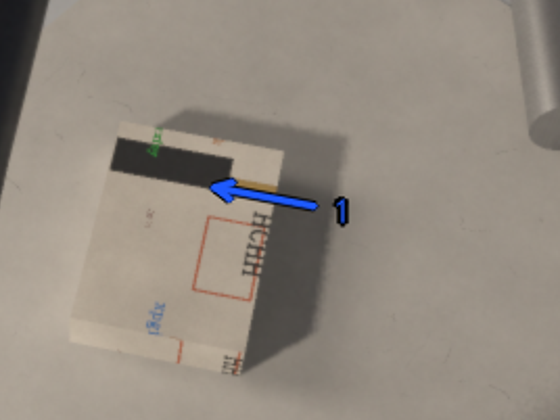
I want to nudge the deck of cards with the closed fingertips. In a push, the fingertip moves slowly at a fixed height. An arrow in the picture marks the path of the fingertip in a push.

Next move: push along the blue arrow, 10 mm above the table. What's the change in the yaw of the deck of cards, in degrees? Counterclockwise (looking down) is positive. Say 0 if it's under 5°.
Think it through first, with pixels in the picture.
The push goes from [313, 206] to [214, 187].
In the picture, it goes mostly left.
The center of mass is at [178, 245].
The push's line passes above the center of mass.
Pushing left, above the center of mass, turns it counterclockwise.
Answer: 23
